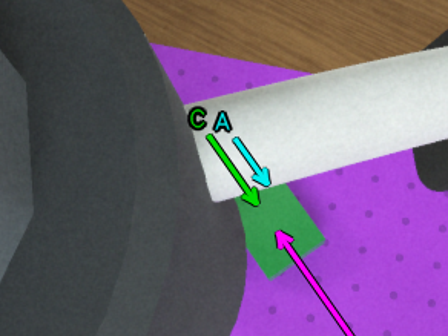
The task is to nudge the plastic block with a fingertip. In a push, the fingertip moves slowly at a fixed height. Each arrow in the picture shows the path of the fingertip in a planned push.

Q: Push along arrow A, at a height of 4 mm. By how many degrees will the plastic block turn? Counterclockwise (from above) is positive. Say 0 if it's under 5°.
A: -16
